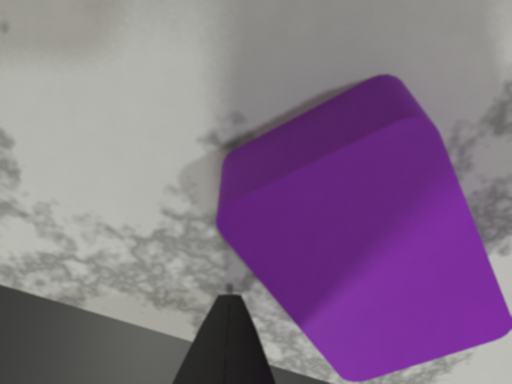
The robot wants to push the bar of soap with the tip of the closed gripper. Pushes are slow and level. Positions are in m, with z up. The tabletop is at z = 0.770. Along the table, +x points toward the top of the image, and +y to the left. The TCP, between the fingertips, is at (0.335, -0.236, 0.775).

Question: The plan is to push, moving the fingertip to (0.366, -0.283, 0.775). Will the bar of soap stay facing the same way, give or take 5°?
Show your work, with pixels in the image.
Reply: The push goes from (230, 304) to (392, 230).
In the image, it goes mostly right.
The center of mass is at (368, 249). Projected to the push's height, it's at (363, 232).
The push's line passes below the center of mass.
Pushing right, below the center of mass, turns it counterclockwise.
Answer: No
